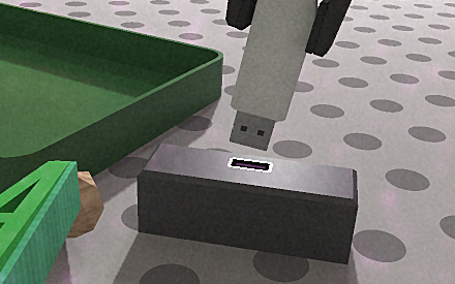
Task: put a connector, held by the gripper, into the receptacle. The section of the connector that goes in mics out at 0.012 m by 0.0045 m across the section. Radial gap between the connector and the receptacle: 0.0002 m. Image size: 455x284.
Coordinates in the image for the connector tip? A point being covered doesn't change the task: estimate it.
(248, 143)
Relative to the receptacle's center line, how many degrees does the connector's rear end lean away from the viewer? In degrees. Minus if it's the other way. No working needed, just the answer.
-1
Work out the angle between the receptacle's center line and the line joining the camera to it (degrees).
61
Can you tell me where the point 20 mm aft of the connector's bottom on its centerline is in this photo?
(264, 85)
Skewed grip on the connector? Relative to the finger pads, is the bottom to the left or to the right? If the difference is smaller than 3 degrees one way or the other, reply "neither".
neither
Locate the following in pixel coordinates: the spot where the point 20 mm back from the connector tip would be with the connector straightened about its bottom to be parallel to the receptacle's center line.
(252, 83)
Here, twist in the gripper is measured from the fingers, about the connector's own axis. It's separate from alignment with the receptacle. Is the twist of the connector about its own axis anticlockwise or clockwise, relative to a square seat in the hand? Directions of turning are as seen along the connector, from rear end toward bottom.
Anticlockwise
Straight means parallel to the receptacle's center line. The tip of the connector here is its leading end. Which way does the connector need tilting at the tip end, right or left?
Right
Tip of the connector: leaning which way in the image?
Left
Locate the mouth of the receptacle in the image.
(250, 164)
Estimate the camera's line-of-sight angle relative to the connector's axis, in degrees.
63
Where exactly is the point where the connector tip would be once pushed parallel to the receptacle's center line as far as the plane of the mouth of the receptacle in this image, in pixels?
(246, 171)
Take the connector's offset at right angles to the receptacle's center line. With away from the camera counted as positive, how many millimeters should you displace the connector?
4.6 mm
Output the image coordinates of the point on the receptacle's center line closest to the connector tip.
(252, 137)
